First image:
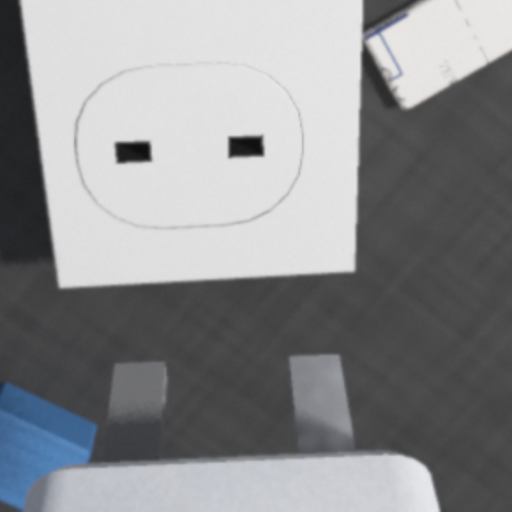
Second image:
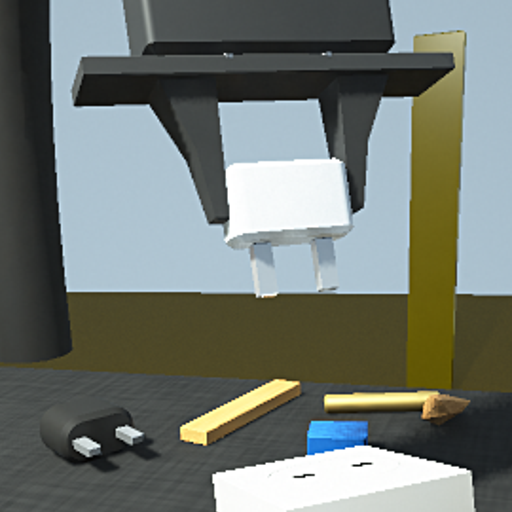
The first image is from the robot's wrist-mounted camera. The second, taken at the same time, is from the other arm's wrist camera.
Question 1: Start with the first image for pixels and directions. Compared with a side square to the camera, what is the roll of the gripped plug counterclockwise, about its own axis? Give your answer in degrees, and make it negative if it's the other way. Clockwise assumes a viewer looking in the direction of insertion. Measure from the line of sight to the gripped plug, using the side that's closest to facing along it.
1
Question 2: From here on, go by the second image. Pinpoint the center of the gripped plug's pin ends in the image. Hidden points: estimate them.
[298, 293]
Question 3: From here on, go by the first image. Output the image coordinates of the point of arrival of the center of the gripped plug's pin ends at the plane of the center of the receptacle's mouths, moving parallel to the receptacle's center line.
[215, 153]
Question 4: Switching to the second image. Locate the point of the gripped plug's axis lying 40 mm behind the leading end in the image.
[281, 173]
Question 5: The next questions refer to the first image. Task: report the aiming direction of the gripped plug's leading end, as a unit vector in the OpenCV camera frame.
[-0.04, -0.49, 0.87]
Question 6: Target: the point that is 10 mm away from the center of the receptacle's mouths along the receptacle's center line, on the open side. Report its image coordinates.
[189, 173]
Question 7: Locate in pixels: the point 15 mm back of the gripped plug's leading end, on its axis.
[229, 472]
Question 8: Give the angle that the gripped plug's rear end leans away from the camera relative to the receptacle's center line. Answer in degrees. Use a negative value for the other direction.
7
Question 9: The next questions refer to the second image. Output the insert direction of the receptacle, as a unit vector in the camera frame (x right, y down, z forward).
[0.13, 0.98, 0.13]
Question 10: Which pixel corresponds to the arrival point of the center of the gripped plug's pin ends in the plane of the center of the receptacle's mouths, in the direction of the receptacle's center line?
[318, 472]
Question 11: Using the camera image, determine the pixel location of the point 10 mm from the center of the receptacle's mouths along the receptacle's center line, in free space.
[330, 441]
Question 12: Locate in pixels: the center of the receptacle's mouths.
[333, 470]
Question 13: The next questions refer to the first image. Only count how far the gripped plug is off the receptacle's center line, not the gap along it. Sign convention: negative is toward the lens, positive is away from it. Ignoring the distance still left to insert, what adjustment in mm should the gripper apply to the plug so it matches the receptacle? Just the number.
-1.0
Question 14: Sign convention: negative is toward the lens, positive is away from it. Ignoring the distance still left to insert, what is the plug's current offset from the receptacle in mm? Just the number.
1.0
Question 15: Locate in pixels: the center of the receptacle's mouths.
[189, 149]
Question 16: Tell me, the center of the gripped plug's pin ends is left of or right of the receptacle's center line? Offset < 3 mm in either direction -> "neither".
Right
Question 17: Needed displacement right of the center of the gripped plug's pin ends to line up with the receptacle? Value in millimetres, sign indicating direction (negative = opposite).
-5.0
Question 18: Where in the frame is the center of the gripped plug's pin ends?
[227, 367]
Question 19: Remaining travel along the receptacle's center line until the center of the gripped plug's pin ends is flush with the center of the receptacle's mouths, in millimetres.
60.4 mm
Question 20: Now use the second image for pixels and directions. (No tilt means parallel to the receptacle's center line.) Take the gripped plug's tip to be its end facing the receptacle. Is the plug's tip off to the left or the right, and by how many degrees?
The right, 2°
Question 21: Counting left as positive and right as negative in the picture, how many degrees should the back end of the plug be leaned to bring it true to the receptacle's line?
-2°
